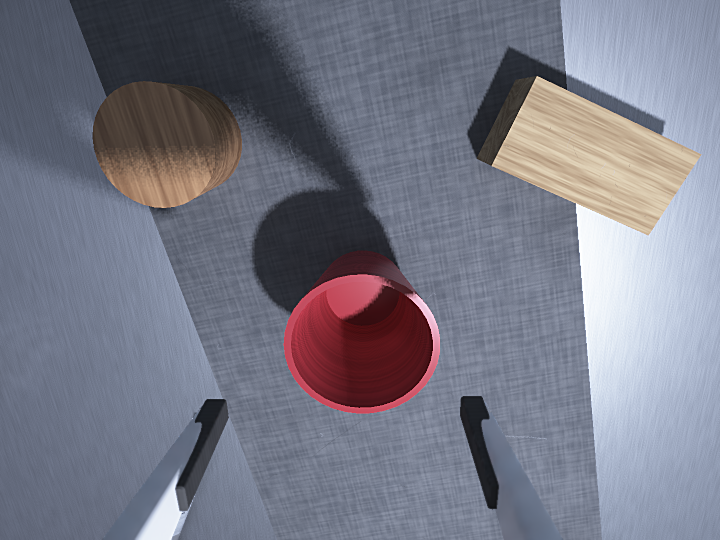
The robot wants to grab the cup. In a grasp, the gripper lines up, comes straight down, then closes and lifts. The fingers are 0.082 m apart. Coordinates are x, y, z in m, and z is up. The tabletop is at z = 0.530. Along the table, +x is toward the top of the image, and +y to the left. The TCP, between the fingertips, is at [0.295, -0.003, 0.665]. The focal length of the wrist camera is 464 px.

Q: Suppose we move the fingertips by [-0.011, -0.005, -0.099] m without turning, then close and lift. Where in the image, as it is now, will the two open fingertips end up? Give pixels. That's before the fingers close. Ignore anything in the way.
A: [287, 317] and [433, 314]

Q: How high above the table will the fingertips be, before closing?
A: 0.036 m

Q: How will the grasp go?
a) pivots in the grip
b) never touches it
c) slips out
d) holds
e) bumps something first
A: d

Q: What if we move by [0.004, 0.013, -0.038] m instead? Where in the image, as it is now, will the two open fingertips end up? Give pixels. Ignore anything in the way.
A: [221, 346] and [412, 343]

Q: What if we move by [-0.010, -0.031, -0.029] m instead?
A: [323, 386] and [520, 384]
